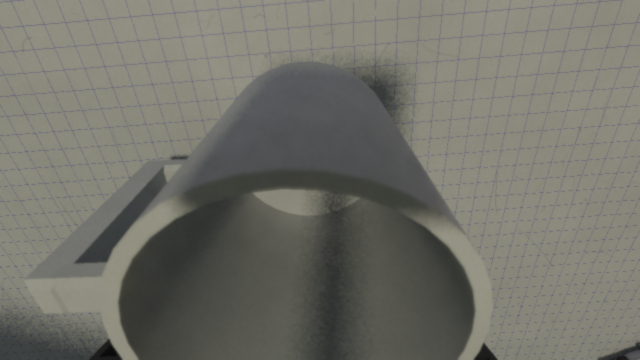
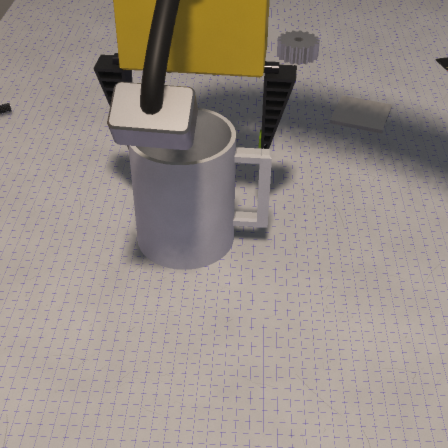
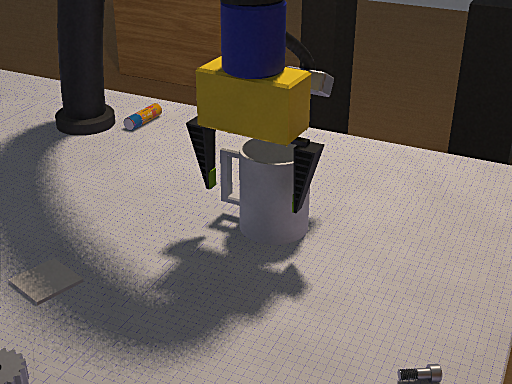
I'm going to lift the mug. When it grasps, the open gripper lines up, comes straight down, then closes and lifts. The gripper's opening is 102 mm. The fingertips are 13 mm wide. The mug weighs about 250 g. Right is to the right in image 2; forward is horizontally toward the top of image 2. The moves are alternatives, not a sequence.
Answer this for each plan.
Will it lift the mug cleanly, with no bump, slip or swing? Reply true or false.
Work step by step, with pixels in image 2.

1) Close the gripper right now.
Open fingertips: (137, 147) and (258, 155)
Their height above the table: 57 mm
Way in: clear.
The fingers overlap it by 44 mm from their tips.
They meet a corner or a slope.
That's too steep for friction to hold.
Answer: false

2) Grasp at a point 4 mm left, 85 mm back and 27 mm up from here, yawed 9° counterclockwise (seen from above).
Open fingertips: (116, 189) and (258, 185)
Their height above the table: 84 mm
Way in: clear.
The fingers overlap it by 17 mm from their tips.
They only catch its edge, so the first finger pushes it aside.
Answer: false
